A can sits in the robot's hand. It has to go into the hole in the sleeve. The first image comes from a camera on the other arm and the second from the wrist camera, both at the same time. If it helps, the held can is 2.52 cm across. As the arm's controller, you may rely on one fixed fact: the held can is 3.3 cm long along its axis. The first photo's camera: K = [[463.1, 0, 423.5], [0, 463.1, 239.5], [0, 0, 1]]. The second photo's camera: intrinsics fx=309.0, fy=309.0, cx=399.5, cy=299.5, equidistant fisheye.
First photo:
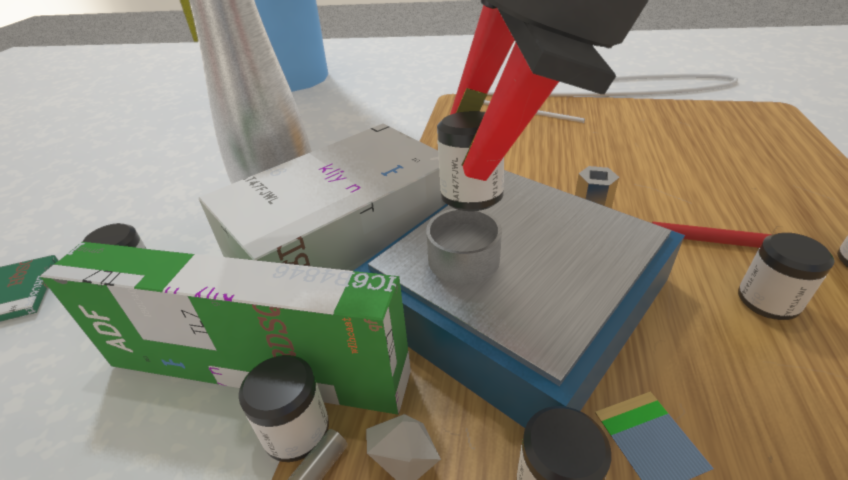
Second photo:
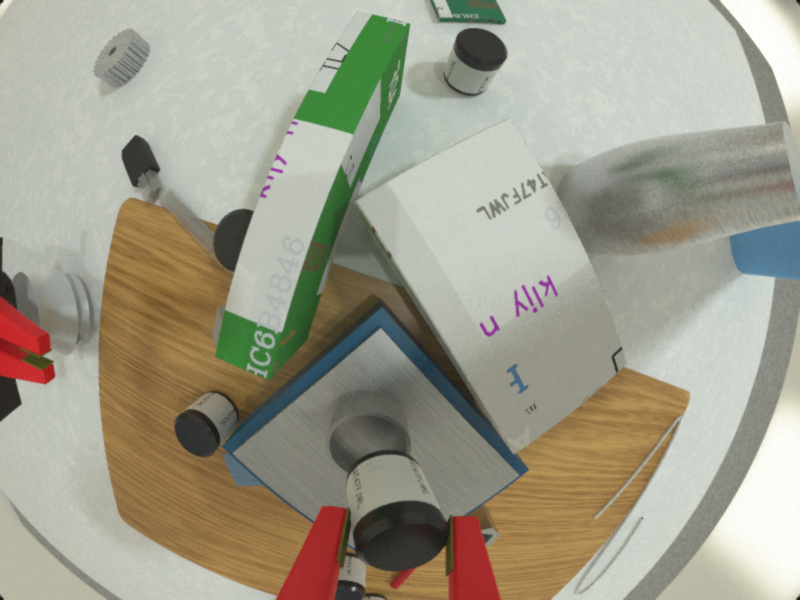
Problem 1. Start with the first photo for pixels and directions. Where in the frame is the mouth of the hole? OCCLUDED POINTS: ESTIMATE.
[463, 229]
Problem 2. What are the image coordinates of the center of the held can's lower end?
[472, 199]
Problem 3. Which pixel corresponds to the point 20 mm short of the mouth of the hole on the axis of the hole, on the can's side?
[463, 188]
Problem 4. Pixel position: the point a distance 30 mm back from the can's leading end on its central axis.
[470, 127]
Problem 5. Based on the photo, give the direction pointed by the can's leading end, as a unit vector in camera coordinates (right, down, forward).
[0.07, 0.86, 0.51]
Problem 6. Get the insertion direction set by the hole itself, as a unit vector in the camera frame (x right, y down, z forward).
[0.05, 0.77, 0.63]
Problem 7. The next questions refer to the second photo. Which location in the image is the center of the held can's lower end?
[383, 476]
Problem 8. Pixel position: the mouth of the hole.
[368, 448]
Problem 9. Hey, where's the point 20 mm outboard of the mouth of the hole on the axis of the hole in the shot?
[366, 483]
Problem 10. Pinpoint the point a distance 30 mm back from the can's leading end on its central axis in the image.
[402, 541]
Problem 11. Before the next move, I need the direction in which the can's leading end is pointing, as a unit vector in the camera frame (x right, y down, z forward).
[-0.21, -0.11, 0.97]
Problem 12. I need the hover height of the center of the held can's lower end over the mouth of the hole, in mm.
10.8 mm
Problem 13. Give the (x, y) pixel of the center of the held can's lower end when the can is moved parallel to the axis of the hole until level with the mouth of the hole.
[382, 458]
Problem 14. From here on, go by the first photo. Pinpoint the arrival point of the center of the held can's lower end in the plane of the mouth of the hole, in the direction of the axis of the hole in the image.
[471, 220]
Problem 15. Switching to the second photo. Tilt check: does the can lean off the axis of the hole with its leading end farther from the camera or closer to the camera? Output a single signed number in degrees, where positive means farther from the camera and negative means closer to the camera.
0
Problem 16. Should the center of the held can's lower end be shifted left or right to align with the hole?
left
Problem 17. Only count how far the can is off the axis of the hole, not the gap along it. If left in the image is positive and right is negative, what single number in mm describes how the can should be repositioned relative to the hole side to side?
+5.3 mm
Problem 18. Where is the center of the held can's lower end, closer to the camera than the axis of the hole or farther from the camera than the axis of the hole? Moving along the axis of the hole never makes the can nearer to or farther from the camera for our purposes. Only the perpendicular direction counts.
farther
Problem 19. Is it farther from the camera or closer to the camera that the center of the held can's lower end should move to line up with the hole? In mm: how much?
closer, 4.3 mm
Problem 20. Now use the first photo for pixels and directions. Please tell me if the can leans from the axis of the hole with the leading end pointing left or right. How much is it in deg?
right, 2°
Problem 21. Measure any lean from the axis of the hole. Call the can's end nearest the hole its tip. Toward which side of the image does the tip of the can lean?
Right
